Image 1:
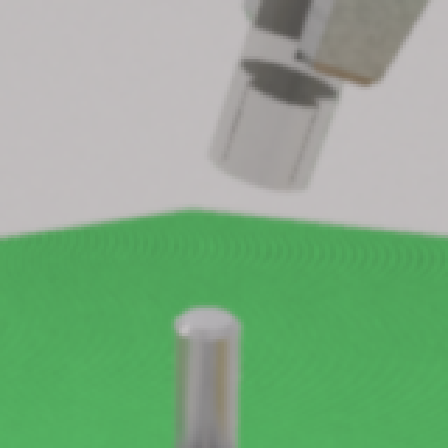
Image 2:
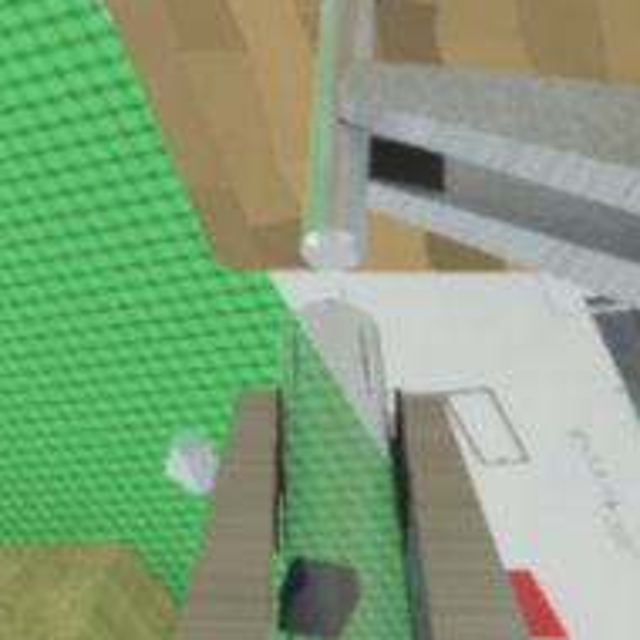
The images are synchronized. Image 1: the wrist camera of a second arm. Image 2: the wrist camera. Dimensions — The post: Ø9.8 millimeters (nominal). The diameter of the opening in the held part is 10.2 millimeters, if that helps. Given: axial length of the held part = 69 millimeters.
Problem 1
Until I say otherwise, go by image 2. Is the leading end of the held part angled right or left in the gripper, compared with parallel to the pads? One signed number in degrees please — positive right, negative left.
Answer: -2
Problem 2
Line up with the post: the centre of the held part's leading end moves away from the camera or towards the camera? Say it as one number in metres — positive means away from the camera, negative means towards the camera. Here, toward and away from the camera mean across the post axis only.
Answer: +0.0069
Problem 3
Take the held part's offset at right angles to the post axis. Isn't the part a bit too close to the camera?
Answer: Yes
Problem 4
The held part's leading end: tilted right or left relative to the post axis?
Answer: Left
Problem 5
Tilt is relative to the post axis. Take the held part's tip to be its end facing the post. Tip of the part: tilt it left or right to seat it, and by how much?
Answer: Right by 5°
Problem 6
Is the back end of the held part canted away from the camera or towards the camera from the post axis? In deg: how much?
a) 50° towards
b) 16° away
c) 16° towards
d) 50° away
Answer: c
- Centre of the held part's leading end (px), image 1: [257, 170]
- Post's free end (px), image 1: [207, 318]
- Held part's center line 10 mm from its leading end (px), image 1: [280, 103]
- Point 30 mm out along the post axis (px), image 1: [210, 118]
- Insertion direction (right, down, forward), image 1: [0.00, 0.89, 0.46]
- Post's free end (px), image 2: [332, 256]
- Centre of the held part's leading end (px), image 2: [328, 341]
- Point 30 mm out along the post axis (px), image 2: [321, 414]
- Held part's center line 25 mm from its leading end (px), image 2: [337, 457]
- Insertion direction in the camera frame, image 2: [0.08, -0.76, 0.64]
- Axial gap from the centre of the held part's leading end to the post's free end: 0.0220 m
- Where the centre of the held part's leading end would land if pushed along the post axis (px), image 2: [336, 226]
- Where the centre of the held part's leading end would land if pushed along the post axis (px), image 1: [252, 313]
